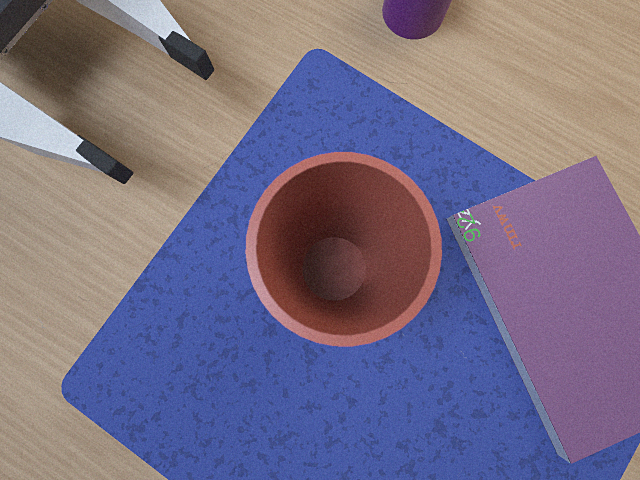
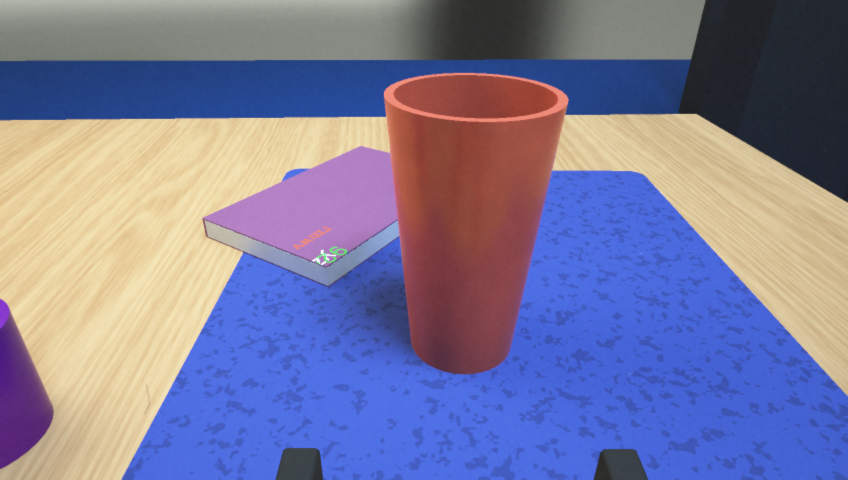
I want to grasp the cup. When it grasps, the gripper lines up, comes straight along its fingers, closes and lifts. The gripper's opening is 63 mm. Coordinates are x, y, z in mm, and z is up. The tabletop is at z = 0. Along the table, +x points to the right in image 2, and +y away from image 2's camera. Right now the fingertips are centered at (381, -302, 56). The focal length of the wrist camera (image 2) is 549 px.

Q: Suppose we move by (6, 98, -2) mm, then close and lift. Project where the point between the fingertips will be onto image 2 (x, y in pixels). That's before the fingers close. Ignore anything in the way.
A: (459, 258)

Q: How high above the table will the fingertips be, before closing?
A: 54 mm

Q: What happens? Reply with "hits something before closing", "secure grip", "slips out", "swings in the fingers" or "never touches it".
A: slips out
